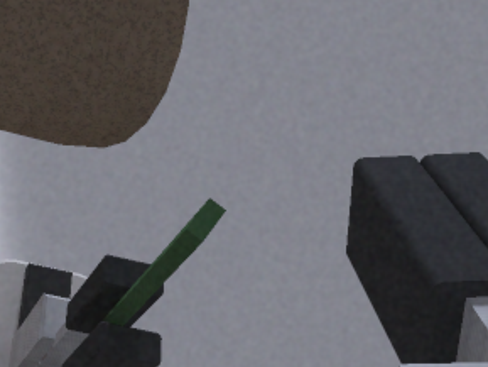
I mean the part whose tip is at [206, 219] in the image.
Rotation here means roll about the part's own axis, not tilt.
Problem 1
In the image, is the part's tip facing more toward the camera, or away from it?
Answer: Toward
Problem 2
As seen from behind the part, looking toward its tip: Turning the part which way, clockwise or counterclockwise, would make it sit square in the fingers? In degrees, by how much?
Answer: Clockwise, 30°
